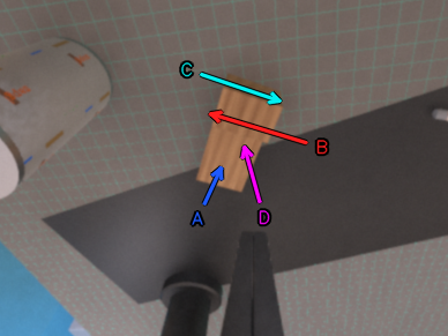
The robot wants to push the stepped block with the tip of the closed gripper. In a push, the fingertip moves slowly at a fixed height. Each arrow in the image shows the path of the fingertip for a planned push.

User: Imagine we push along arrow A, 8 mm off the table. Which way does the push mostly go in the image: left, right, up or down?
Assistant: up

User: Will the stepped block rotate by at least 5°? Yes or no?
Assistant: No
